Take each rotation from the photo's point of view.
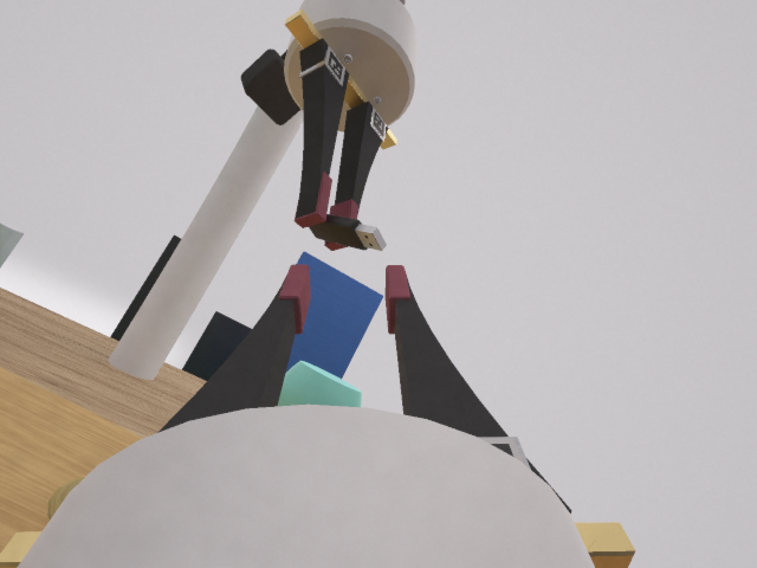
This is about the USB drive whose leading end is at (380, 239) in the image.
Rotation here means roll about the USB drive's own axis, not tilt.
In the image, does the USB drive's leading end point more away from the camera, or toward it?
Toward
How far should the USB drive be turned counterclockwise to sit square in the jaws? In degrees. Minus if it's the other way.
+16
